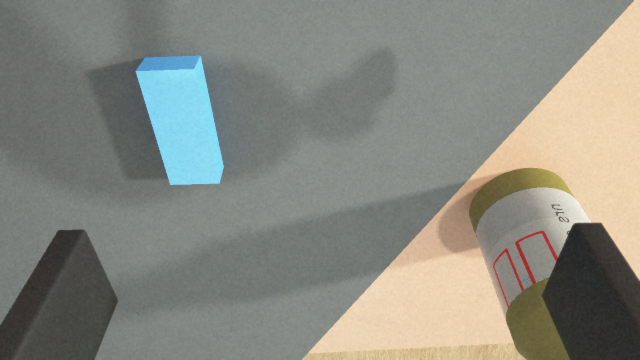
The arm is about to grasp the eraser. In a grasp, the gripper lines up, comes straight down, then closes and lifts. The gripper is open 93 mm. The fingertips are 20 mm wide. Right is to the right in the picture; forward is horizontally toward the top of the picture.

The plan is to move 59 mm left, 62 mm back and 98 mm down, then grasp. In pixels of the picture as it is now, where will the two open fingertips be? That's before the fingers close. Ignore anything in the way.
(91, 190) and (296, 187)

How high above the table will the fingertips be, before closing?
19 mm

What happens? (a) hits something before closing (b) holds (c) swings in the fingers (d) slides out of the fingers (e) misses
e
